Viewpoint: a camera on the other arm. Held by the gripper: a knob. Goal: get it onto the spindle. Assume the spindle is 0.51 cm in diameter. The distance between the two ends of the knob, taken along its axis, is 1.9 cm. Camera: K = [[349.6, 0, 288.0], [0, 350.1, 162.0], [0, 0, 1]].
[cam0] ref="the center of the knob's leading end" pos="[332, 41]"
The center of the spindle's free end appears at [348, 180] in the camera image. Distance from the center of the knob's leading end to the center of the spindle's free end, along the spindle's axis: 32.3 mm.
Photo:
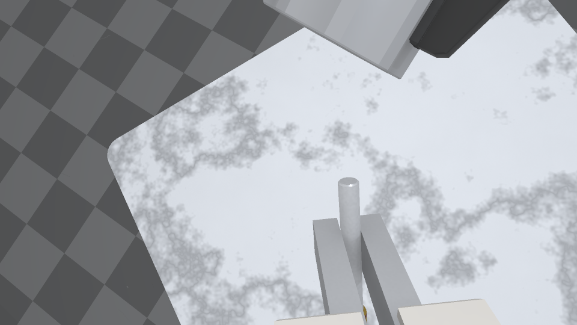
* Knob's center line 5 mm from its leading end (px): [344, 19]
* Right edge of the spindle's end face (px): [358, 180]
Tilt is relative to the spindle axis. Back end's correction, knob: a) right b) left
b
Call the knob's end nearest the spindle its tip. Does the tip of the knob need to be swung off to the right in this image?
Yes.
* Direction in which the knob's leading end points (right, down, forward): [-0.46, 0.82, 0.33]
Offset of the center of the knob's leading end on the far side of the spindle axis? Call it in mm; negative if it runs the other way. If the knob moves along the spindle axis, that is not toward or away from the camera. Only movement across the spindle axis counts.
1
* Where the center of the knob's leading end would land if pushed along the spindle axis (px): [339, 180]
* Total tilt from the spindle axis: 33.3°
